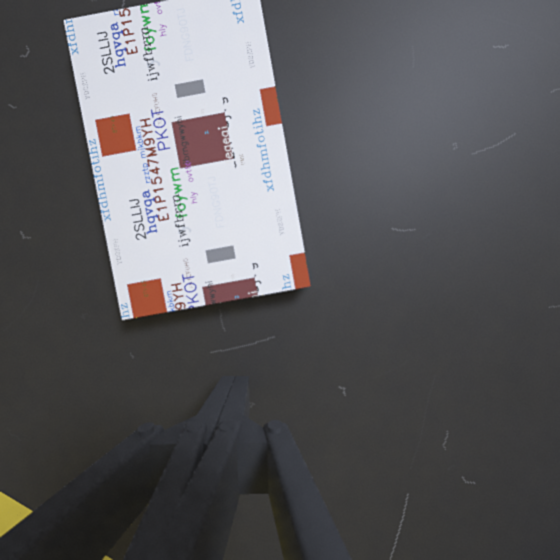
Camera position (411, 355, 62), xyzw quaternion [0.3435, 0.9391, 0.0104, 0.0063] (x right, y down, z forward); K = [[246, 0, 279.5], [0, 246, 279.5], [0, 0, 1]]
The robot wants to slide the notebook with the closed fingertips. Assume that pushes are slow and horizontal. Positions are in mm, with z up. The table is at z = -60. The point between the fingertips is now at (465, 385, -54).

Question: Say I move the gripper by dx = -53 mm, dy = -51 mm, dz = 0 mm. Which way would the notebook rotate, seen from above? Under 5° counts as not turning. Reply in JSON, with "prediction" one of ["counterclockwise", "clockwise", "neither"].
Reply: {"prediction": "counterclockwise"}

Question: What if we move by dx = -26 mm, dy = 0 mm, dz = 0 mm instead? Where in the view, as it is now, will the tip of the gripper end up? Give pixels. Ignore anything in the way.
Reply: (277, 357)

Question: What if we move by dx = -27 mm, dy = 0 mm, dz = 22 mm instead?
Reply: (278, 375)

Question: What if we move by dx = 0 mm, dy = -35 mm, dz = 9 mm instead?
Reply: (180, 342)
